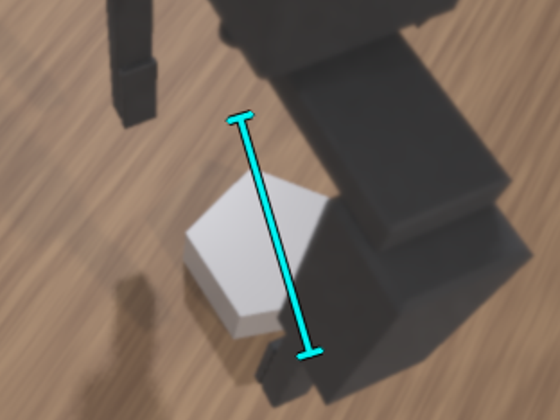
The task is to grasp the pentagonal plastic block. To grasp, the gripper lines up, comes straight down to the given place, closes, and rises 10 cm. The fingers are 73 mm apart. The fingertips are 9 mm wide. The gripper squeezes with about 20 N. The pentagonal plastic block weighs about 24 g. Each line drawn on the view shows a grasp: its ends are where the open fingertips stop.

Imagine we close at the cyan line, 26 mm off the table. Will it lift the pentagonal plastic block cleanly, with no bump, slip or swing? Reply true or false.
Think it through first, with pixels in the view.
Open fingertips: (240, 117) and (310, 353)
Way in: clear.
Between the pads: nothing. They close 8 mm short of it.
Answer: false
